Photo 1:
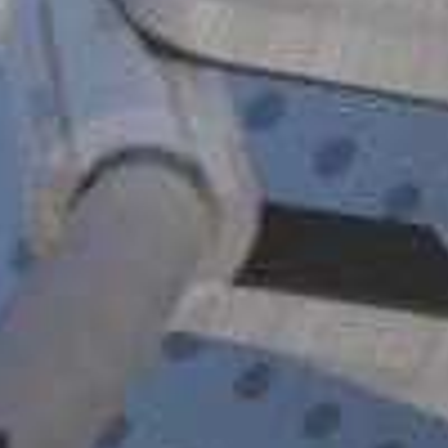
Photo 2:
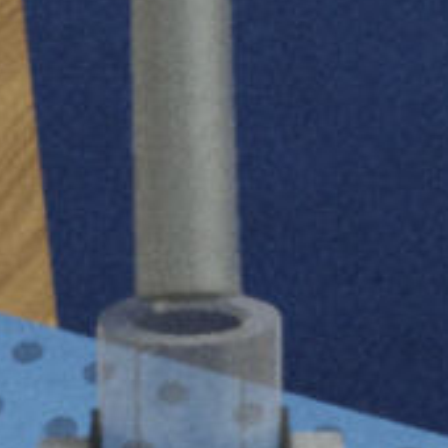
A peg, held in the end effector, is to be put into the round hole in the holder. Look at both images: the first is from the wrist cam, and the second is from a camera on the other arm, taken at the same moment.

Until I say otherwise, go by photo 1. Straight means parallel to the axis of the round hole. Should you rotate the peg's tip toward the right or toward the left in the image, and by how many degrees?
Toward the left, 18.6°
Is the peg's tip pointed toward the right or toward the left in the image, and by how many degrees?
Toward the right, 18.6°
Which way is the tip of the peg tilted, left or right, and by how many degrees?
Right, 18.6 degrees
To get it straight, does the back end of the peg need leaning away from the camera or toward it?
Away from the camera
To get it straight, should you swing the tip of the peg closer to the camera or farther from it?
closer
